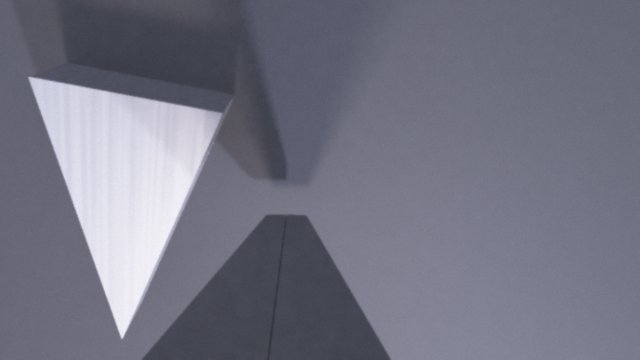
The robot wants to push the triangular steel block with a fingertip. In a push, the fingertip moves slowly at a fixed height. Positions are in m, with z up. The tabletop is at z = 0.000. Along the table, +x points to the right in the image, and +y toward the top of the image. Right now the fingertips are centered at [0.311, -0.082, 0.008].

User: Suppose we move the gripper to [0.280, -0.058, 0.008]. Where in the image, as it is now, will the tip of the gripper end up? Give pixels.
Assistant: [156, 134]

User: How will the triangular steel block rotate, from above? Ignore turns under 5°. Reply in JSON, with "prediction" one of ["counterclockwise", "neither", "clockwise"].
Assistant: {"prediction": "counterclockwise"}

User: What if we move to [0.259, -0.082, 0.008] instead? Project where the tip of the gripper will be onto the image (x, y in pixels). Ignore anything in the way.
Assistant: [89, 221]

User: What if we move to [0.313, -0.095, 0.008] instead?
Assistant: [296, 262]

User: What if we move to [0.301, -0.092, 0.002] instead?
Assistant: [255, 241]
